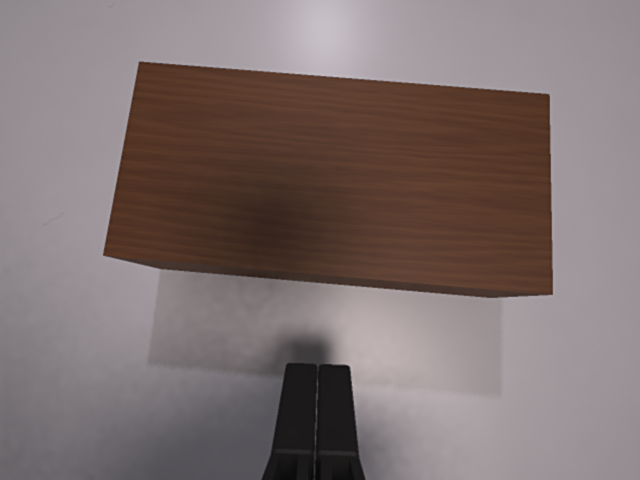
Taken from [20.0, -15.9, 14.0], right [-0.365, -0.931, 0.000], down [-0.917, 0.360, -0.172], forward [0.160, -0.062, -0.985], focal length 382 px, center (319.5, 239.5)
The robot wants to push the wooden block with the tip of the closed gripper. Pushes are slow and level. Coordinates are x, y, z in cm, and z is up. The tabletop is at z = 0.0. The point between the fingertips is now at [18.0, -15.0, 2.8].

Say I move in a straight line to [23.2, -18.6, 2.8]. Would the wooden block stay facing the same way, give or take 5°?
No

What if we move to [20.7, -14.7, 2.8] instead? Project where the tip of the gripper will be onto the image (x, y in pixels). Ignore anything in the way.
[271, 298]
